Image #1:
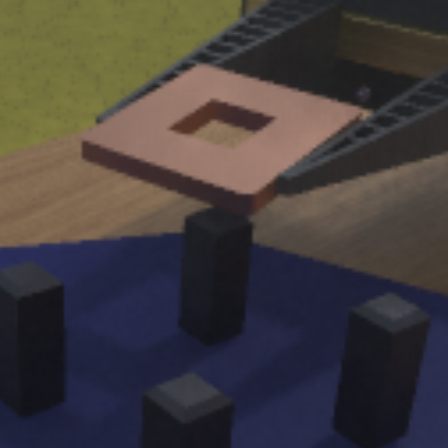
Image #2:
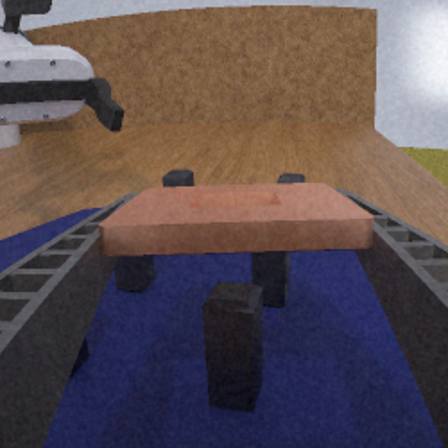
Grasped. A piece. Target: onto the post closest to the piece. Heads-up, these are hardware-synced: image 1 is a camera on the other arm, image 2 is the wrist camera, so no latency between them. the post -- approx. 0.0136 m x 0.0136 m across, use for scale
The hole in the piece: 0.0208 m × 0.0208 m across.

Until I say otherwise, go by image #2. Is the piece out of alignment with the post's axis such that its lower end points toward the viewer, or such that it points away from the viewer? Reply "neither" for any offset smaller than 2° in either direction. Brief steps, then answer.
If it were straight, the piece would be seen about 70° from end-on
It's seen about 78° from end-on
Its top leans 78 - 70 = 8° away from the viewer, so its lower end points toward the viewer
=> toward
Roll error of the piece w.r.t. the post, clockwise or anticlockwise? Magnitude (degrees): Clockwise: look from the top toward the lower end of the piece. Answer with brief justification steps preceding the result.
Across its lower end, its midline runs from [128, 227] to [343, 220]
Matched to the post, that would run from [137, 221] to [347, 226]
So it's rolled about 14° anticlockwise
=> anticlockwise, 14°
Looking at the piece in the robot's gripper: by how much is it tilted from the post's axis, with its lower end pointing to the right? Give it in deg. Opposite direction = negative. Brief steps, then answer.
Lower end at [236, 223]
10 mm back along its center line: [235, 183]
If it were straight, that would be at [235, 184]
The difference has a component of 0.2 px to the left
At about 4.14 px/mm, that's 0.2 / 4.14 = 0.0 mm
Its top leans asin(0.0 / 10) = 0° that way
=> 0
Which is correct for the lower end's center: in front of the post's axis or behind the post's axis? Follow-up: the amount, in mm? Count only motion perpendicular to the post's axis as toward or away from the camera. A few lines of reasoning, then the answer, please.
Image #2: lower end at [236, 223], post at [233, 291]
Image #1: lower end at [222, 144], post at [219, 213]
Let g be the gap along the axis, d the offset away from image #2's camera, and s the offset to the right in image #2
s ≈ 1.2 mm
In image #2 it looks 16.7 mm out along the axis: 0.88 g + 0.48 d = 16.7
In image #1 it looks 18.2 mm out along the axis: 0.91 g - 0.35 d + 0.22 s = 18.2
Solving: g = 19.4 mm, d = -0.8 mm
=> in front, 0.8 mm
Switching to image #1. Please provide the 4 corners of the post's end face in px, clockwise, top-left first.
[195, 211], [221, 203], [244, 215], [217, 224]
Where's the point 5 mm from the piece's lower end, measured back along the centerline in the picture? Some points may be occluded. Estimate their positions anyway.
[222, 127]
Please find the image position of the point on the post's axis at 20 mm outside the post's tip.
[225, 144]
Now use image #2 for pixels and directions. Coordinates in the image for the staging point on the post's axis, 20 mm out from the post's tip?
[231, 220]
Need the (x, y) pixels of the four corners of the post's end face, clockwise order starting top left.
[220, 281], [254, 284], [247, 301], [211, 298]
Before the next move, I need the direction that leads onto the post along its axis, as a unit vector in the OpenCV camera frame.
[0.03, 0.91, 0.40]
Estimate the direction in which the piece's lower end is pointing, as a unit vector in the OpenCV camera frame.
[0.03, 0.96, 0.27]
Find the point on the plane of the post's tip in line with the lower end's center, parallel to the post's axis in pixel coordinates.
[237, 292]
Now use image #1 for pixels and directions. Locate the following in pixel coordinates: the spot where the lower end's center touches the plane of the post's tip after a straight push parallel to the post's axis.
[217, 211]
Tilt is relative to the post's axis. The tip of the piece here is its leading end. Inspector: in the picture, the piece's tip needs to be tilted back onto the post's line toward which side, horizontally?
Left
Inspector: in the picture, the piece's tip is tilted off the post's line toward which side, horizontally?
Right
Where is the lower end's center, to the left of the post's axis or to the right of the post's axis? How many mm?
left, 0.7 mm
